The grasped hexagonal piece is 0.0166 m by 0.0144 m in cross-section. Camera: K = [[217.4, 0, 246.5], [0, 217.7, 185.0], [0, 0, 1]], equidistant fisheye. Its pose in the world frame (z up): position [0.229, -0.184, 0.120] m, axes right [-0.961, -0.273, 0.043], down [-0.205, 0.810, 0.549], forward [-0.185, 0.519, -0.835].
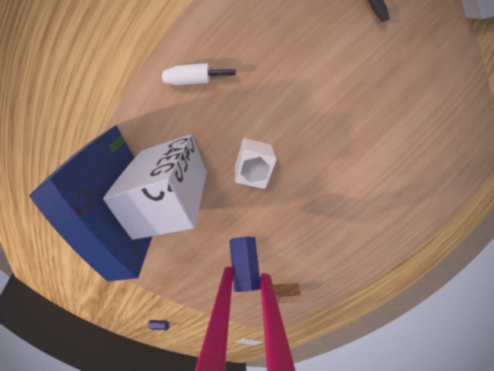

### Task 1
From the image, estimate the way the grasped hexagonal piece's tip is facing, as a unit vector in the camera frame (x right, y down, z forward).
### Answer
[-0.10, -0.91, 0.40]
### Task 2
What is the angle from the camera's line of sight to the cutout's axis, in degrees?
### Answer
30°
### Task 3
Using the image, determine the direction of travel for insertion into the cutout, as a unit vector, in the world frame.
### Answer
[0.00, 0.00, -1.00]
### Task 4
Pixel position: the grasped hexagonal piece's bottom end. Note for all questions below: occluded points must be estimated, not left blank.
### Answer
(242, 238)
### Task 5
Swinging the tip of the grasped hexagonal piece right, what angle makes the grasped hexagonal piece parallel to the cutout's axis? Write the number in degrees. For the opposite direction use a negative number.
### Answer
2
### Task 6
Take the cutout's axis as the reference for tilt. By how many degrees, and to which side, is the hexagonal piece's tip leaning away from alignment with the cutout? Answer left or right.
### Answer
2 degrees, left
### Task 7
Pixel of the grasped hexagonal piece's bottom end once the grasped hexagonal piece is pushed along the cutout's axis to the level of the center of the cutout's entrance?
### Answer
(241, 225)
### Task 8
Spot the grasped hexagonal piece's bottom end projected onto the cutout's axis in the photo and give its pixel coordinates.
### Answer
(257, 182)
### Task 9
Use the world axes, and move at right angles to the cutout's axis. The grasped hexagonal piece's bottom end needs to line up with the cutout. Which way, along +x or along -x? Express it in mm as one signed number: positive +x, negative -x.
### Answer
3
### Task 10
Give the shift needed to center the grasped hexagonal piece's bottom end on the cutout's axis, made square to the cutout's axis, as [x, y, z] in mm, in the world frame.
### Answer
[3.3, -41.2, 0.0]
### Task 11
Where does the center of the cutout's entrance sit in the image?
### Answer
(255, 170)
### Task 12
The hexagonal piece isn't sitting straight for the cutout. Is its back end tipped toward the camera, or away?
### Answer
Away
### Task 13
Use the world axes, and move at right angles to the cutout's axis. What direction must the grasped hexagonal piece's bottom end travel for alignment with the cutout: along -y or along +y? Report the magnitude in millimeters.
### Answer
-y, 41 mm
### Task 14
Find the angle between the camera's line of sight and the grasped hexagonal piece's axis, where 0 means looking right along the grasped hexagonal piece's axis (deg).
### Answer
80°
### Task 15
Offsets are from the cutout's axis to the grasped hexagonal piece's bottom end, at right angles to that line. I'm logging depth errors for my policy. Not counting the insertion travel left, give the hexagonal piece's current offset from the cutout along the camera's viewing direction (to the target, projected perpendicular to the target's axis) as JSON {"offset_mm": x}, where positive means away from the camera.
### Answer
{"offset_mm": 40}
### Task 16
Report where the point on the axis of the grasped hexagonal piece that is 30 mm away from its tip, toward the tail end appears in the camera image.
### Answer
(247, 287)
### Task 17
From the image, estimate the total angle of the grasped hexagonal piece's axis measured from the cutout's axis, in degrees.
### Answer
33°
